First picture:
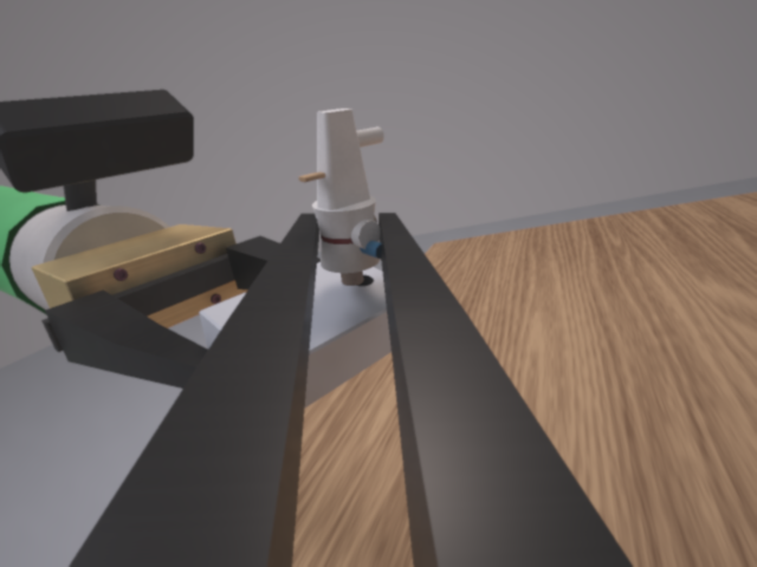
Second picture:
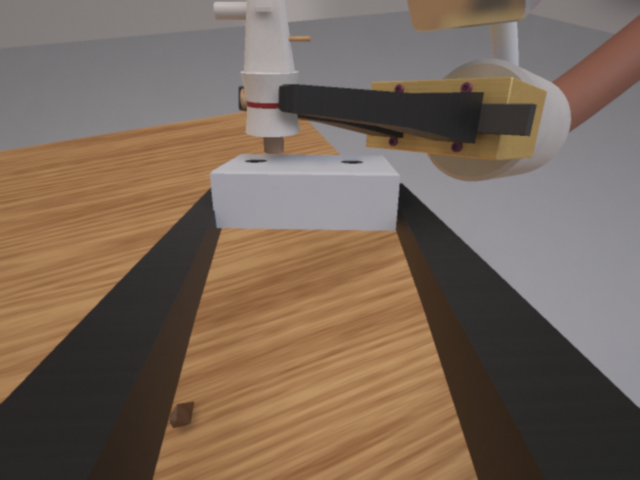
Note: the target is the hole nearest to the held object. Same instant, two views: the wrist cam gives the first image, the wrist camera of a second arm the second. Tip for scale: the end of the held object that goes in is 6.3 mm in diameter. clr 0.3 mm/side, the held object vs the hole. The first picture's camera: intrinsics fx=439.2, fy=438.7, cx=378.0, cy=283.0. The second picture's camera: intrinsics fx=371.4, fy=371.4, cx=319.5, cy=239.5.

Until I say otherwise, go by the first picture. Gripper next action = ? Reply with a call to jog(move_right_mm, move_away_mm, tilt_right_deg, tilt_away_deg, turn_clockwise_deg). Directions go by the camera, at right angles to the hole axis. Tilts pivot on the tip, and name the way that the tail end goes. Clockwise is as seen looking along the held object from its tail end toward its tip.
jog(2.7, 5.1, 5, -5, 0)

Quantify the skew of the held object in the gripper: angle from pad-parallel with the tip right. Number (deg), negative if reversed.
5

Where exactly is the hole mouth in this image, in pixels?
(362, 280)

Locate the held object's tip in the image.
(352, 281)

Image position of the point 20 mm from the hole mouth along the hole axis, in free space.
(362, 216)

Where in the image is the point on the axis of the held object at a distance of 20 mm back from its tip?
(345, 212)

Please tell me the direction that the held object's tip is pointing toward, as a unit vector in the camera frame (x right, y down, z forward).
[0.07, 0.90, 0.43]

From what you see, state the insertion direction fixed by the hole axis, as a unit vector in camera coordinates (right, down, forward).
[-0.02, 0.86, 0.51]

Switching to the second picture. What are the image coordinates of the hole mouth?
(256, 161)

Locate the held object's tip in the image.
(274, 151)

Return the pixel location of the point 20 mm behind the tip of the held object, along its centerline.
(270, 82)

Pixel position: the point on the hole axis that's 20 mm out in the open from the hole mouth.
(252, 92)

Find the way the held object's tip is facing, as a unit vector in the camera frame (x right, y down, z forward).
[0.00, 0.88, 0.47]

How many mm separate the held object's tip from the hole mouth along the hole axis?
2.6 mm

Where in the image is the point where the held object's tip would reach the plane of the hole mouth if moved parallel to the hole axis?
(274, 160)

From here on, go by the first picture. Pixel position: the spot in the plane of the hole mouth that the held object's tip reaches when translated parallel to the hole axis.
(352, 289)

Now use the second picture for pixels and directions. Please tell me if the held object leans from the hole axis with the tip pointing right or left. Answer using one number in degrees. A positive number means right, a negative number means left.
1

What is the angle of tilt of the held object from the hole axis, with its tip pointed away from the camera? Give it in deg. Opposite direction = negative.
7

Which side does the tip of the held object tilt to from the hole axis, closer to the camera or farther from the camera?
Farther
